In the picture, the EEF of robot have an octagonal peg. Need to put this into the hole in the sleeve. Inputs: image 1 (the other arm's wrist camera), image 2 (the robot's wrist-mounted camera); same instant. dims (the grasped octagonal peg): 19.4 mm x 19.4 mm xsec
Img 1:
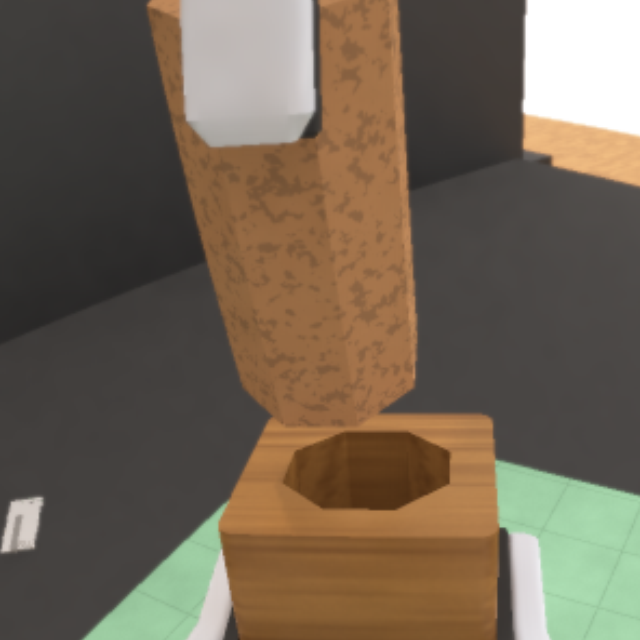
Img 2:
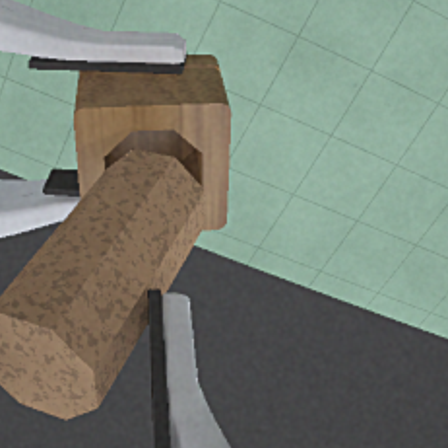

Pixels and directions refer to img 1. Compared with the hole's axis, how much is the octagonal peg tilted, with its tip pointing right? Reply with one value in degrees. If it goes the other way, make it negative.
4
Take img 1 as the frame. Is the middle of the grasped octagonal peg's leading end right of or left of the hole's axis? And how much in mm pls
left, 3.6 mm
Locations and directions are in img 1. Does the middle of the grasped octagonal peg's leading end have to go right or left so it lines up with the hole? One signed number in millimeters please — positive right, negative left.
3.6
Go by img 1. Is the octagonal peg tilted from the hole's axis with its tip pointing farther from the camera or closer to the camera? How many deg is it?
farther, 24°
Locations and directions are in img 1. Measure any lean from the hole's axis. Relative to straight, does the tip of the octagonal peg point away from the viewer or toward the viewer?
away
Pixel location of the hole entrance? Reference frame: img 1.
(368, 466)
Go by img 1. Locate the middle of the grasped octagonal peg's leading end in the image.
(331, 361)
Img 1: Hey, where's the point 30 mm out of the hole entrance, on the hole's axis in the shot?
(356, 220)
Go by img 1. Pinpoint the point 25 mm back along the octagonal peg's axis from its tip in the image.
(300, 175)
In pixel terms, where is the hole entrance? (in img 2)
(153, 172)
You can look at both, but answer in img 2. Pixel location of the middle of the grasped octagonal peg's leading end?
(154, 197)
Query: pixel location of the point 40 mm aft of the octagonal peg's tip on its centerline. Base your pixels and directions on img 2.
(50, 346)
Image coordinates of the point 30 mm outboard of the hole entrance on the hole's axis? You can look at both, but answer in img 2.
(160, 271)
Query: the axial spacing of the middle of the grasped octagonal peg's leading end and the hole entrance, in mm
13.7 mm
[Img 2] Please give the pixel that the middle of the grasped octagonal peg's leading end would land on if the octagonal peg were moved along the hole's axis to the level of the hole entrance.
(152, 157)
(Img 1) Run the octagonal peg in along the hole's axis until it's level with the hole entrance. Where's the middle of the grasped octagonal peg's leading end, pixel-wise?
(338, 467)
